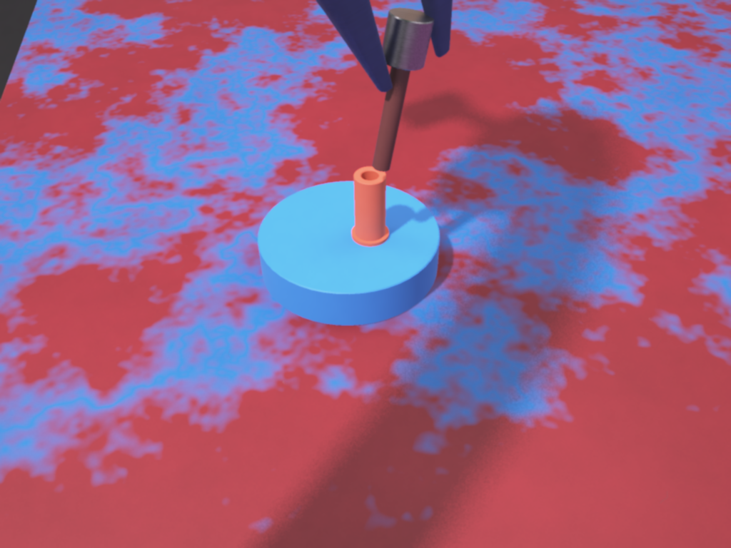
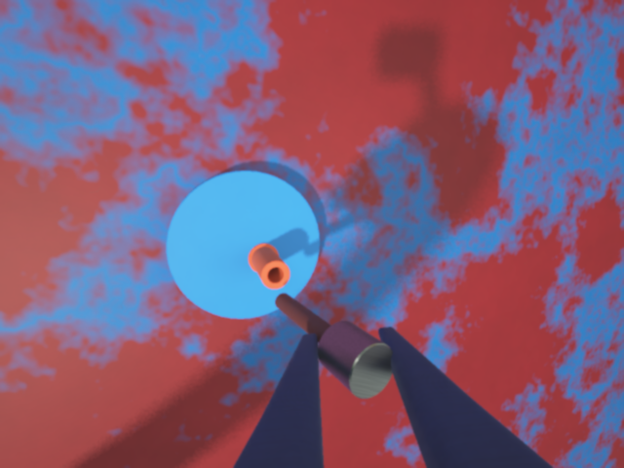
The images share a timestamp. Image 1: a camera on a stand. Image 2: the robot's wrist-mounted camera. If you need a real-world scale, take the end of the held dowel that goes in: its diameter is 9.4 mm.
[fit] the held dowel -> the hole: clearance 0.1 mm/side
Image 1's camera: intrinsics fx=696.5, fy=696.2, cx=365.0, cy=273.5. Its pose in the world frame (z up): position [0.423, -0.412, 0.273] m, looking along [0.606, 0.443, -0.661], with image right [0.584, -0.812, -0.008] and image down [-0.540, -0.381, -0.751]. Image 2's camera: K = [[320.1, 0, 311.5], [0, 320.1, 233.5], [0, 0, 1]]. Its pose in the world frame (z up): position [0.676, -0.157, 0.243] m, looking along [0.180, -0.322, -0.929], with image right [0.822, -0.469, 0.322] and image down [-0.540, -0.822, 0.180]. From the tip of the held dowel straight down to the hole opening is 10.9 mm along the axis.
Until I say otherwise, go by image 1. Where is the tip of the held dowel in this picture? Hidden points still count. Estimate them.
[380, 167]

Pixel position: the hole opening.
[369, 174]

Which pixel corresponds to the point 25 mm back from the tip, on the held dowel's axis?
[389, 123]

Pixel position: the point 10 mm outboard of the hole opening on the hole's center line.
[369, 158]

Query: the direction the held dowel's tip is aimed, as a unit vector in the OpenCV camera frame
[-0.17, 0.80, 0.58]

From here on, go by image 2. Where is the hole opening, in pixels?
[276, 275]

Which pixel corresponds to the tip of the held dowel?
[282, 300]

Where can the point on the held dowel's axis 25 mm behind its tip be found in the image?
[303, 316]

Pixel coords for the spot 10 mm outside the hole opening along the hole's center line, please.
[279, 280]

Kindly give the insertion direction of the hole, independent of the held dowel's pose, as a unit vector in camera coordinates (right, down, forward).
[-0.32, -0.18, 0.93]

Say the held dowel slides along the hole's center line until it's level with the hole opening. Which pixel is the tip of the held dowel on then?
[277, 293]

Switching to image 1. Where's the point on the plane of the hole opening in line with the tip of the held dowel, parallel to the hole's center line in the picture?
[380, 185]

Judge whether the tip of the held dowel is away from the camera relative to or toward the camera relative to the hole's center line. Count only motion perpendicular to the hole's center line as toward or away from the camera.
toward

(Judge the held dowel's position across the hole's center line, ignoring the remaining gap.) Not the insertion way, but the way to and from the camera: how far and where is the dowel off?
10.1 mm too close to the camera

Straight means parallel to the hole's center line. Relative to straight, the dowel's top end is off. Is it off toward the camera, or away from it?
away

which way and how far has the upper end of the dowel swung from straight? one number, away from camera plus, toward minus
+6°

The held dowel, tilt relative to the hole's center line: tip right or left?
left

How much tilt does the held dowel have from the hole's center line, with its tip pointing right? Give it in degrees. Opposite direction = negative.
-10

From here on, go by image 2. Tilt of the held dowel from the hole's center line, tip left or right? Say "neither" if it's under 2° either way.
left

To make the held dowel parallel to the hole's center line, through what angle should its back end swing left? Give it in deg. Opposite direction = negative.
11
